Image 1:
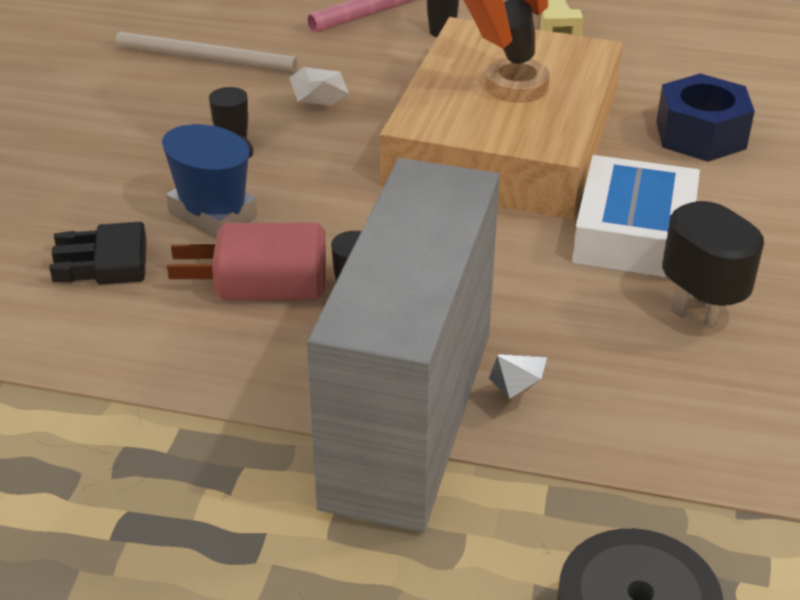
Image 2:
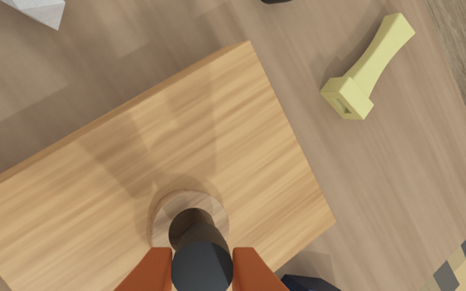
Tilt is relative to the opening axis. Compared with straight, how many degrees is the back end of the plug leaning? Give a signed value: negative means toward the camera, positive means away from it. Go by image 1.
-17°
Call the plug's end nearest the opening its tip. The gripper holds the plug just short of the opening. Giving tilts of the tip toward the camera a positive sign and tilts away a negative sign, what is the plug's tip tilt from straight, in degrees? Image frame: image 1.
-17°
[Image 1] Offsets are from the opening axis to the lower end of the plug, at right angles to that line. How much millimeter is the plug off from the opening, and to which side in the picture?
0.6 mm to the right
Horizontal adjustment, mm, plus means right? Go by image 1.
-0.6 mm
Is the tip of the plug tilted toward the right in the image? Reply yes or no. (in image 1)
yes
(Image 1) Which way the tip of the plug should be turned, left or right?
It should be turned to the left.
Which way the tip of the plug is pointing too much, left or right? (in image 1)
It points too much to the right.
